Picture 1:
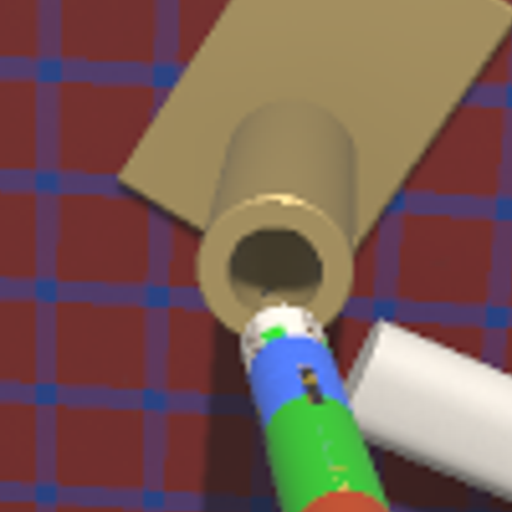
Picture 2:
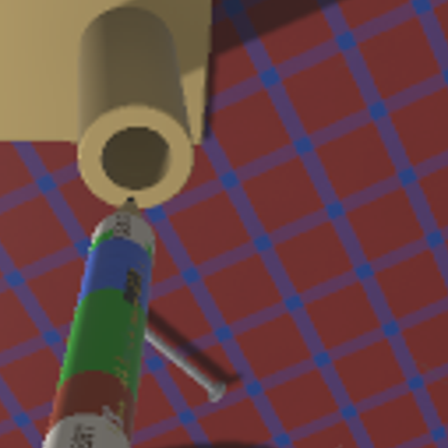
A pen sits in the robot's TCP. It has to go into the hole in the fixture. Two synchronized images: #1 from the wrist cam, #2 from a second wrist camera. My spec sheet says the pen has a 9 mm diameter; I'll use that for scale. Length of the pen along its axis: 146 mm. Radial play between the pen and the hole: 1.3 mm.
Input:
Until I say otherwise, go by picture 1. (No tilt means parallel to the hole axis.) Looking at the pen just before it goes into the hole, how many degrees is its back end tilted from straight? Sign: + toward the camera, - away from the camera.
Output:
+2°
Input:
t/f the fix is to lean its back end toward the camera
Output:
false
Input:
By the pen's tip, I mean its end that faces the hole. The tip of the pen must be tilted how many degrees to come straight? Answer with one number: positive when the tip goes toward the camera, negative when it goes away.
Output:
+2°
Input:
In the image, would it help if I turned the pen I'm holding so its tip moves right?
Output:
Yes
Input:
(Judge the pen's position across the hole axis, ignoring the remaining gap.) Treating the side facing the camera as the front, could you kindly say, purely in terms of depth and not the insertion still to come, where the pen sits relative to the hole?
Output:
In front of it
